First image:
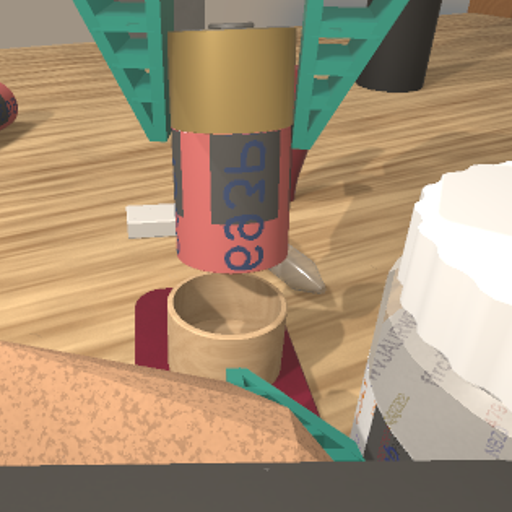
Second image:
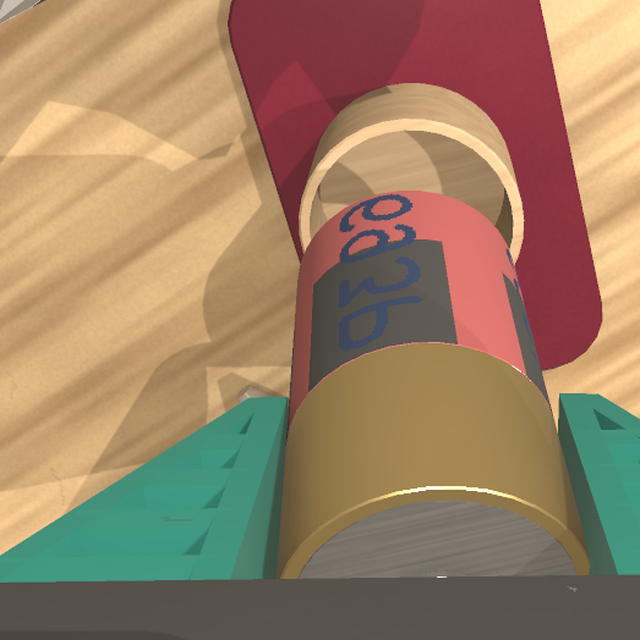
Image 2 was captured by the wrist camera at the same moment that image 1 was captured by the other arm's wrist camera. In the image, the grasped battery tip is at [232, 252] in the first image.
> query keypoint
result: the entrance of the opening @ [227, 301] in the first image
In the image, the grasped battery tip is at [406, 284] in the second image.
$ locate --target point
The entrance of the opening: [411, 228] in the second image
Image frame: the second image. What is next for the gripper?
Tilt the grasped battery's back end 3.7° to the left and 8.3° nearer to the camera, pivoting on its tip. Move the grasped battery 1 mm to the right and 3 mm nearer to the camera. Then slide it straight in.

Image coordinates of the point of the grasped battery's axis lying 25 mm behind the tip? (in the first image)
[231, 169]

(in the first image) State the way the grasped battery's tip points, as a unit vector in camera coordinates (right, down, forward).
[0.03, 0.91, 0.41]

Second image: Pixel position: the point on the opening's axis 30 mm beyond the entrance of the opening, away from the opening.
[409, 307]

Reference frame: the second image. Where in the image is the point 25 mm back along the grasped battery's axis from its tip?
[416, 388]

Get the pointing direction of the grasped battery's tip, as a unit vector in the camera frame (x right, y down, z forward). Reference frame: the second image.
[-0.07, -0.50, 0.86]

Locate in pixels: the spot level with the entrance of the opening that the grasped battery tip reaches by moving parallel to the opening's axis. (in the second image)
[407, 245]

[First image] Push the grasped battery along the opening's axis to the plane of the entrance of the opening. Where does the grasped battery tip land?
[229, 295]

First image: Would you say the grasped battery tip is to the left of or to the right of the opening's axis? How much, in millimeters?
1 mm right

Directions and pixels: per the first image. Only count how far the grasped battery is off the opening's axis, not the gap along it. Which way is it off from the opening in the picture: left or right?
Right
